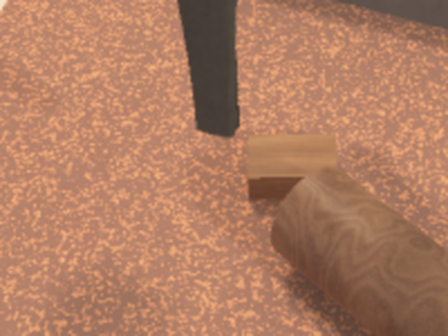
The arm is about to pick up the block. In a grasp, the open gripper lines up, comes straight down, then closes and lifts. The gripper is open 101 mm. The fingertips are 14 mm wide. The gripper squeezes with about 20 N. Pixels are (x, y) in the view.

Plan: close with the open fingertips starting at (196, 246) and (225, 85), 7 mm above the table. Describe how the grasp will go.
The fingers miss it, and close on air.
